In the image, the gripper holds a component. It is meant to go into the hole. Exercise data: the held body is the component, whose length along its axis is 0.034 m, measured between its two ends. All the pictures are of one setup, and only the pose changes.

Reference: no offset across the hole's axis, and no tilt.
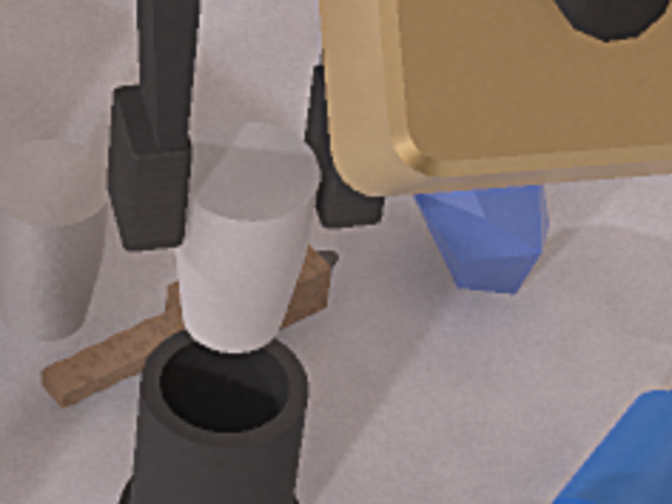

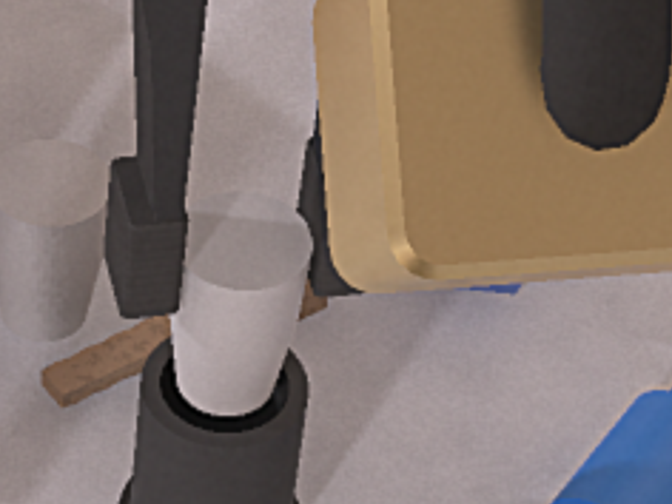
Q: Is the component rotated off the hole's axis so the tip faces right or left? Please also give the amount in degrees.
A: 1 deg left
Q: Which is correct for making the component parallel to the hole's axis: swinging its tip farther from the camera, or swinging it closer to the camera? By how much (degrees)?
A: 0 deg
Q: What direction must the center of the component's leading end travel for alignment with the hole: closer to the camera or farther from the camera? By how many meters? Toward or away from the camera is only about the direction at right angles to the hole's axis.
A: 0.0000 m
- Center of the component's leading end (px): (224, 379)
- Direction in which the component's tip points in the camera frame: [0.03, 0.62, 0.78]
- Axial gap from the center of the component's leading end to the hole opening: 0.0012 m

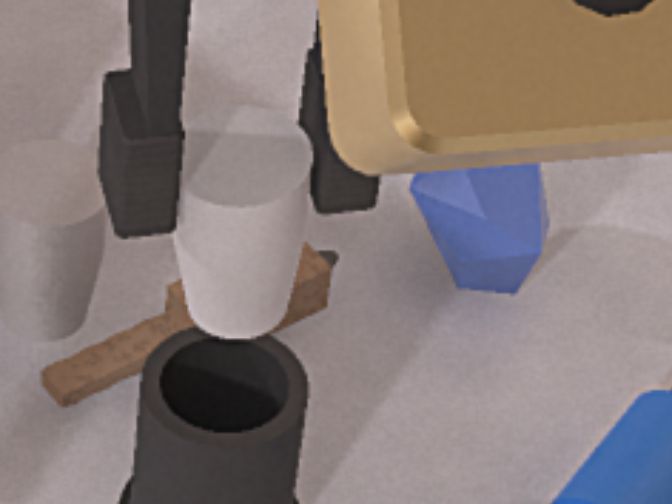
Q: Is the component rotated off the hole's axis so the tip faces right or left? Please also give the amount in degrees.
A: 4 deg right
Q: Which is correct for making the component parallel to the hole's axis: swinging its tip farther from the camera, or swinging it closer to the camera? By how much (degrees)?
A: 1 deg closer
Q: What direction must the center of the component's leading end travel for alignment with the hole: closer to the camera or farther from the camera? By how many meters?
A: 0.0019 m farther
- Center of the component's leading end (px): (237, 302)
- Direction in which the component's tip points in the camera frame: [0.11, 0.62, 0.78]
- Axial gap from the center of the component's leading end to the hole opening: 0.0223 m

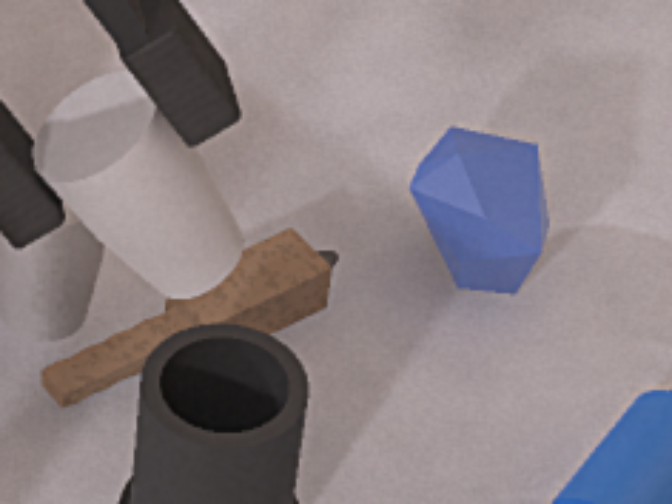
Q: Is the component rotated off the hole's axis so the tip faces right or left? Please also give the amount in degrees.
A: 33 deg right
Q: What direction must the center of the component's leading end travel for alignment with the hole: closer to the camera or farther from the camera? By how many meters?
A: 0.0021 m farther
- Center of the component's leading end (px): (199, 259)
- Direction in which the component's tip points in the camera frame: [0.58, 0.56, 0.59]
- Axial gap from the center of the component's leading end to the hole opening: 0.0316 m
